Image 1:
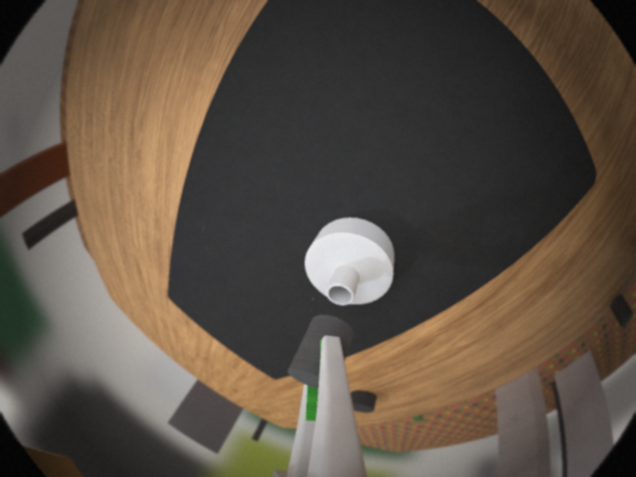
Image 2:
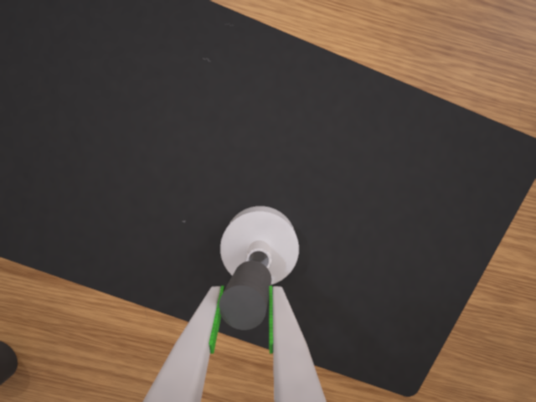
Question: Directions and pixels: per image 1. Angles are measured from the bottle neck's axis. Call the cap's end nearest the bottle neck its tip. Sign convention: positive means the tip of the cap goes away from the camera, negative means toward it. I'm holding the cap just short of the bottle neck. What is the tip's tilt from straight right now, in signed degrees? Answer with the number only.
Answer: -6

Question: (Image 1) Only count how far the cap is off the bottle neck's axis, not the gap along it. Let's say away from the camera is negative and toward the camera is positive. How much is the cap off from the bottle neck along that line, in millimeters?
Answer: -3 mm

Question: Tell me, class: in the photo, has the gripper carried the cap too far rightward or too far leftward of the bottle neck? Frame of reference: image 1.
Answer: It has carried it too far rightward.

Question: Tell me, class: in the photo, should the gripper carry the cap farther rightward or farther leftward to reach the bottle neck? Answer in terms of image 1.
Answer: It should carry it farther leftward.

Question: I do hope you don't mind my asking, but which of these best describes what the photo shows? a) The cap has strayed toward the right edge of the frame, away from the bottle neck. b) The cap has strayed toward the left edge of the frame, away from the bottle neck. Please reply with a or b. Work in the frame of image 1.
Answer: a
